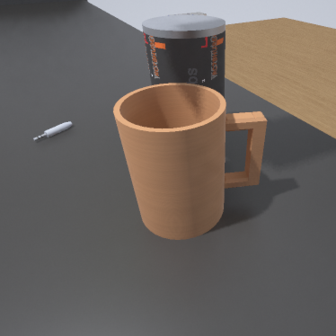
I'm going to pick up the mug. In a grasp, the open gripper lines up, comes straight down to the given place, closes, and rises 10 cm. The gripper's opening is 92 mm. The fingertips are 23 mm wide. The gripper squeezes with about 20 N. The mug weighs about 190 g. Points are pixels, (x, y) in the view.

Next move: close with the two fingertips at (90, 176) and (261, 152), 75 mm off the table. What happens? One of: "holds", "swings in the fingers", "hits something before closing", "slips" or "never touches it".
slips
